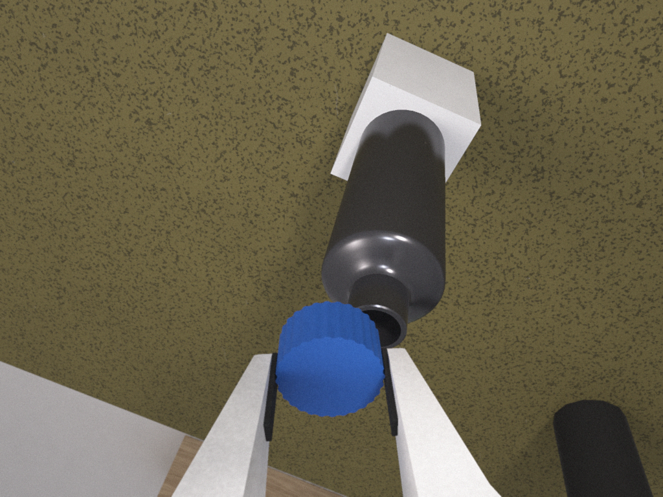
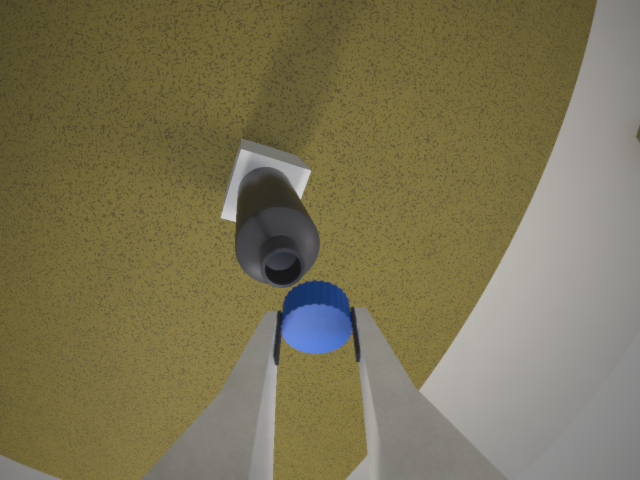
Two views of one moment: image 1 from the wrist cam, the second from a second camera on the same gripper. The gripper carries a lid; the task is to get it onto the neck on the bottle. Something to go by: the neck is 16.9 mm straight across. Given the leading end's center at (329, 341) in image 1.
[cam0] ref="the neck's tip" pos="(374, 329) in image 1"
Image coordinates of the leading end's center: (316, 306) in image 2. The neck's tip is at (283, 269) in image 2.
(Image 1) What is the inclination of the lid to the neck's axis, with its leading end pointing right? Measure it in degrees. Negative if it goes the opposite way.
-10
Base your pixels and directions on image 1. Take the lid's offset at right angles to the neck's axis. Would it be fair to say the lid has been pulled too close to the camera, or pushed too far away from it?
pulled
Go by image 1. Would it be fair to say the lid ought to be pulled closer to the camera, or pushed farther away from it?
pushed
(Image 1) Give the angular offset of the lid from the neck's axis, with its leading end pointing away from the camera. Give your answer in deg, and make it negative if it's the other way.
8
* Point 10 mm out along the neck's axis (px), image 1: (370, 357)
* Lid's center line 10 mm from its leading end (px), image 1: (330, 372)
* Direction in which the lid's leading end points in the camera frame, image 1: [-0.01, -0.50, 0.86]
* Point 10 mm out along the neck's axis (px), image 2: (286, 282)
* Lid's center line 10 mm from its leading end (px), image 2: (316, 326)
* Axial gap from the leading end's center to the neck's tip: 14.2 mm
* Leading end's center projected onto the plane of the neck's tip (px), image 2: (308, 286)
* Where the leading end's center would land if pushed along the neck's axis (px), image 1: (339, 300)
